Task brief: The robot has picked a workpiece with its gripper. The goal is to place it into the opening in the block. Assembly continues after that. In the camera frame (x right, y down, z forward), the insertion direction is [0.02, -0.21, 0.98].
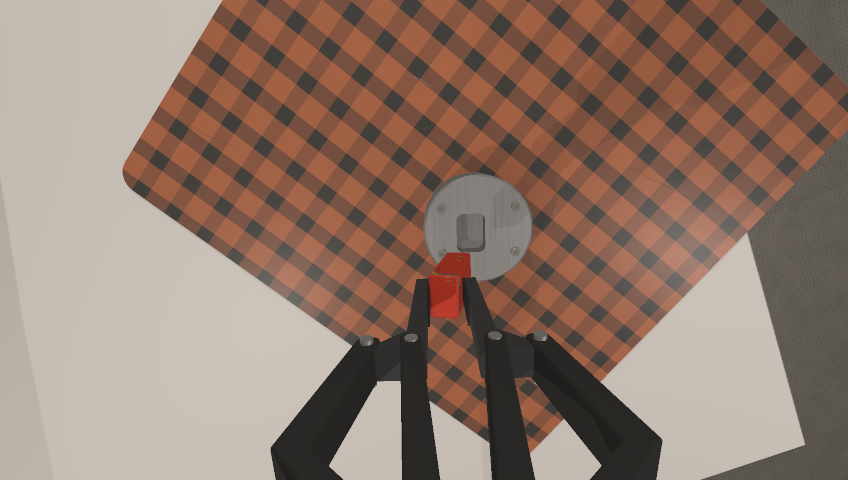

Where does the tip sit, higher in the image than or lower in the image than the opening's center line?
Lower

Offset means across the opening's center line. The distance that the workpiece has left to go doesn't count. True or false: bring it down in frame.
False

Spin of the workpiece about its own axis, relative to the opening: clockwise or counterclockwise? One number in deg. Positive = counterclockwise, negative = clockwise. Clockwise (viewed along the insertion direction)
0.0

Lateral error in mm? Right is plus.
-11 mm

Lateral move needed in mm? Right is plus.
11 mm
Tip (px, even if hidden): (458, 270)
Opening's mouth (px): (470, 233)
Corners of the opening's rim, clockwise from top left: (456, 214), (485, 213), (485, 251), (457, 252)
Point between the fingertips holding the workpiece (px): (446, 288)
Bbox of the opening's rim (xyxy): [456, 213, 485, 252]
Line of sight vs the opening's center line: 12.6°

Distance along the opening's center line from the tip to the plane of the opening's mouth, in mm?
Unclear from nearly end-on: about 44 to 72 mm. A look from the side would settle it.
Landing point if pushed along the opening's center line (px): (453, 250)
